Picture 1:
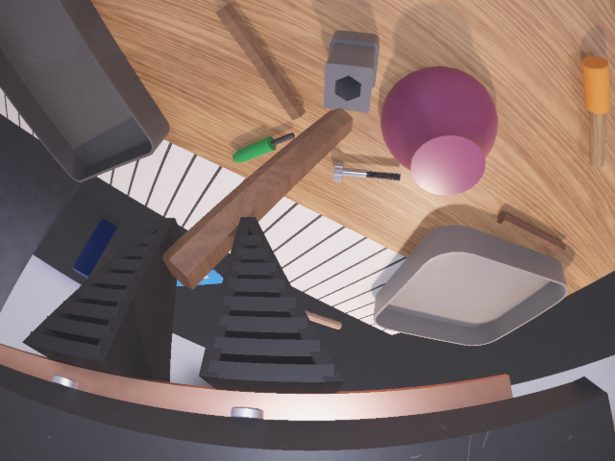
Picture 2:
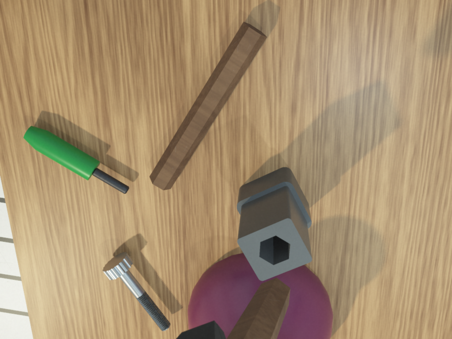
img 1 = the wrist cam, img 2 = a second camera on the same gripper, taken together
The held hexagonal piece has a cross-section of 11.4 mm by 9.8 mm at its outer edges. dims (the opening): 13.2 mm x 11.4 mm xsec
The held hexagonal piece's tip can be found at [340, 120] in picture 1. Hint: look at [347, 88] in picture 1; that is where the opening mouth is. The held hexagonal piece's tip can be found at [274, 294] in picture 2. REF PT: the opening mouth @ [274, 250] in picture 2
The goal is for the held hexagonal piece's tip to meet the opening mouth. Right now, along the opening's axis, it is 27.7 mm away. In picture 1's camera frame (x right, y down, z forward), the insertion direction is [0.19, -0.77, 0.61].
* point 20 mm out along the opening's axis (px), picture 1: [343, 110]
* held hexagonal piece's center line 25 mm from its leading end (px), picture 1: [304, 152]
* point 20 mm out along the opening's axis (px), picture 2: [275, 280]
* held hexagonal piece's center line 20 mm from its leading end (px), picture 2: [266, 312]
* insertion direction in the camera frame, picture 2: [0.08, -0.38, 0.92]
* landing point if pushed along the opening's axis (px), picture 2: [274, 250]
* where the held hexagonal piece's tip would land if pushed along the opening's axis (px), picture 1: [347, 88]

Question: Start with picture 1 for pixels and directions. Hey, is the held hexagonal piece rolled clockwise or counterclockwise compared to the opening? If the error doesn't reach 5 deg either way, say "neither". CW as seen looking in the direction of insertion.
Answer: neither

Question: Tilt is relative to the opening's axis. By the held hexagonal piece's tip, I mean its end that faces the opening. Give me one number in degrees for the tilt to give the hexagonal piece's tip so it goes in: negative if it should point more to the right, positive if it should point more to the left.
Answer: +22.0°

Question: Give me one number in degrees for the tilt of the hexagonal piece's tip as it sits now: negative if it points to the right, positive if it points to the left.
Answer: -22.0°

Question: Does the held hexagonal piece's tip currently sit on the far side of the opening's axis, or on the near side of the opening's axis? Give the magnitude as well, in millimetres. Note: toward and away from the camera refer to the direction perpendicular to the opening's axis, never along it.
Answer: 0.2 mm to the far side

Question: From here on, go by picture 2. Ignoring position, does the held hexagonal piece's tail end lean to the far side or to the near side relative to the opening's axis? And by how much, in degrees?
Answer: 20.8 deg to the near side

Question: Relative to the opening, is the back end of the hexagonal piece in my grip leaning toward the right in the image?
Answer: No

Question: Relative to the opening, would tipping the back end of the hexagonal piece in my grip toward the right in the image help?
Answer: Yes
